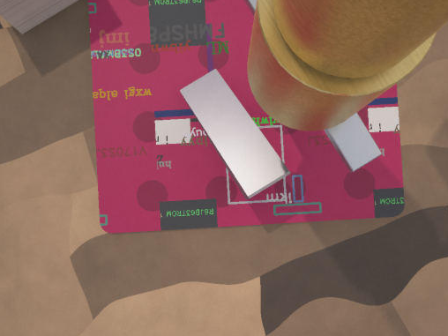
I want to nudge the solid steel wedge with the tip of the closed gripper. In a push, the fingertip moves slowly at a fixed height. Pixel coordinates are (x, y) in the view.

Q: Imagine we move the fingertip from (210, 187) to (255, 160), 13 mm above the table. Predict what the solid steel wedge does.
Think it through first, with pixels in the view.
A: In the view, it goes mostly right.
The center of mass is at (241, 147).
The push's line passes below the center of mass.
Pushing right, below the center of mass, turns it counterclockwise.
Answer: It slides, and turns counterclockwise by about 20° (seen from above).
